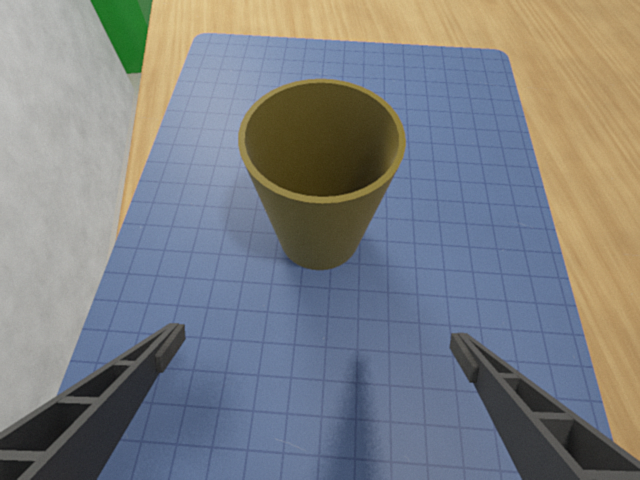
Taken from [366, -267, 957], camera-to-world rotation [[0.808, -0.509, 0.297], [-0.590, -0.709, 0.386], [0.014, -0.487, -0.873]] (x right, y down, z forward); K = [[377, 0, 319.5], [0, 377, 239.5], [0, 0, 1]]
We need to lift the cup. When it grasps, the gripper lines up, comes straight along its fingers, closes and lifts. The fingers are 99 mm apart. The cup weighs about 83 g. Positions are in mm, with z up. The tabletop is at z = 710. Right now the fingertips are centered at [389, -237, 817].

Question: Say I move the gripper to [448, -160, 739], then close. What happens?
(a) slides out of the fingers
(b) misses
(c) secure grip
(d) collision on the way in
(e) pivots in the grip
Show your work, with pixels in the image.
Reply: Open fingertips: [247, 221] and [393, 225]
Their height above the table: 29 mm
Way in: clear.
The fingers overlap it by 45 mm from their tips.
Width at the pads: 66 mm
Once gripped, the pads press on it about 15° from head-on.
Weight: about 83 g
Center of mass: [320, 196]
The pads can hold that.
Answer: c

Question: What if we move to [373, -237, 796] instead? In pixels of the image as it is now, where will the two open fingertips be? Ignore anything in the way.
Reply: [166, 367] and [407, 375]

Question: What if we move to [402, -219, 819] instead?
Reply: [194, 273] and [442, 281]

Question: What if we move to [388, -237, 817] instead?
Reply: [184, 331] and [449, 340]

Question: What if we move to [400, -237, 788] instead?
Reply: [227, 334] and [447, 341]

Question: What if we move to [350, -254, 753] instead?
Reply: [167, 444] and [376, 451]

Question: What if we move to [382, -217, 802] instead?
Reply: [158, 312] and [392, 320]
